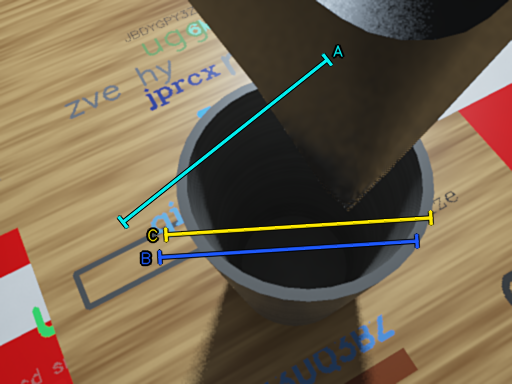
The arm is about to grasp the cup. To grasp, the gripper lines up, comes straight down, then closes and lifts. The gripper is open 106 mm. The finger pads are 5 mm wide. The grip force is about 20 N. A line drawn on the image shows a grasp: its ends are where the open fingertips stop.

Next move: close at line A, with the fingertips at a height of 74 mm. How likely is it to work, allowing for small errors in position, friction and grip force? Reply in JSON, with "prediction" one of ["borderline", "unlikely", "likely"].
{"prediction": "unlikely"}
